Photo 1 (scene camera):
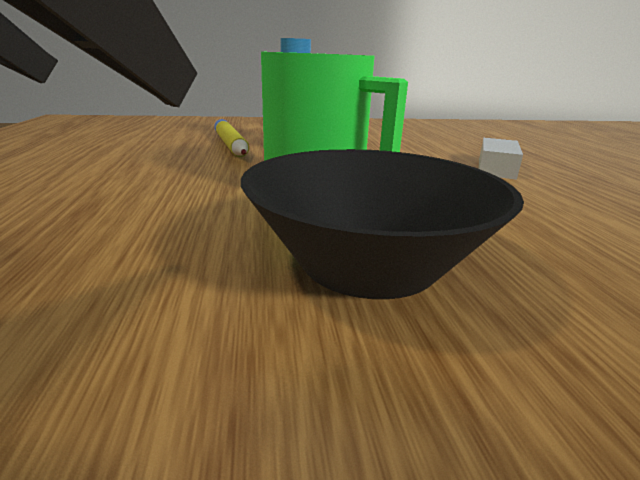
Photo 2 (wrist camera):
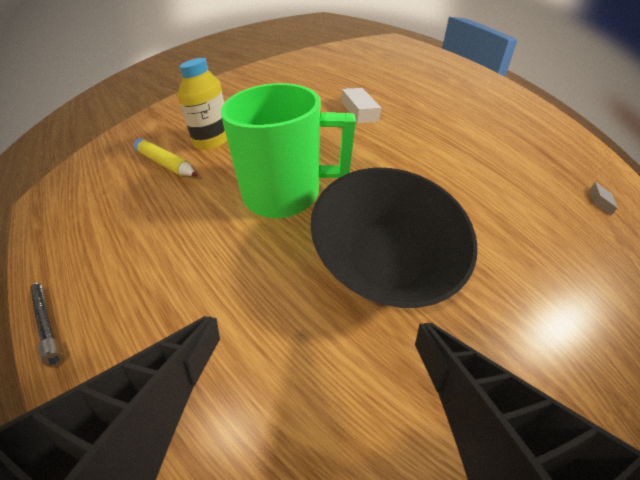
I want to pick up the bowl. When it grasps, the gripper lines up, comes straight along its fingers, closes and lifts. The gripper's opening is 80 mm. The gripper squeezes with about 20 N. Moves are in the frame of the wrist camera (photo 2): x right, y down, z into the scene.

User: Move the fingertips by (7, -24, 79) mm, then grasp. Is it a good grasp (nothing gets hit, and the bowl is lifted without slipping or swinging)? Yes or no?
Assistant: No

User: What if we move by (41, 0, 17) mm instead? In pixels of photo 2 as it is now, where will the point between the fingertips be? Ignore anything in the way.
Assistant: (406, 319)

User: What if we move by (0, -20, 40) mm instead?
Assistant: (318, 272)
